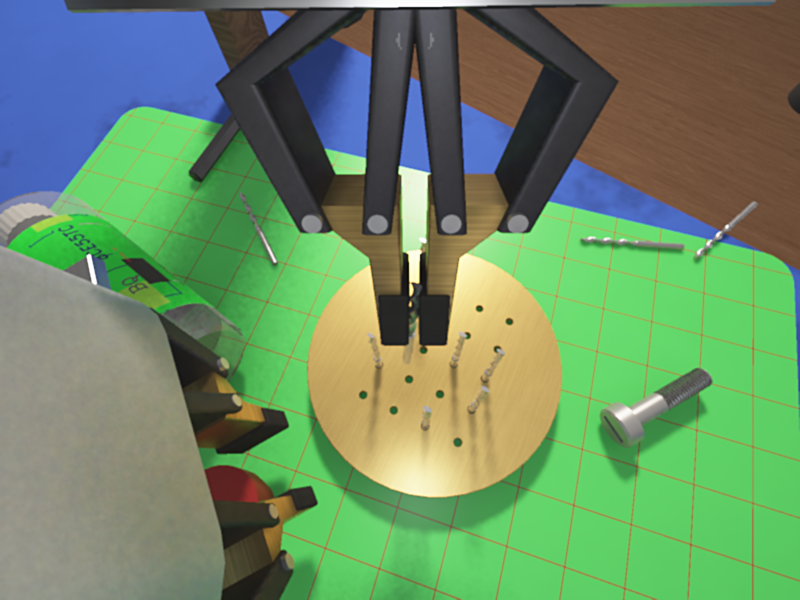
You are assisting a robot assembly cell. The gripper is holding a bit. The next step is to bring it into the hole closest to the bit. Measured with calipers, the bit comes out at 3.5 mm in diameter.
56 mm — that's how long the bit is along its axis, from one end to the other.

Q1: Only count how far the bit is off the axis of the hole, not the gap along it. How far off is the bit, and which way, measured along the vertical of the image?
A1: 3.3 mm toward the bottom

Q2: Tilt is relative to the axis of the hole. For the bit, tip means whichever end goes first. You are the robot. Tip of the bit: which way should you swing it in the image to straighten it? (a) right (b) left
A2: a

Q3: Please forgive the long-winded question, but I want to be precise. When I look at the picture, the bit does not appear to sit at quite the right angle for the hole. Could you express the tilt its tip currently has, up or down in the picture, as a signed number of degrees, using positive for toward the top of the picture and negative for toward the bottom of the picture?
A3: -4°

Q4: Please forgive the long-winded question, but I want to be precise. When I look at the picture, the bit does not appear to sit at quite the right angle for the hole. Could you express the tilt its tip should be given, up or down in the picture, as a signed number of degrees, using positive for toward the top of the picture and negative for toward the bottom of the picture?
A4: +4°
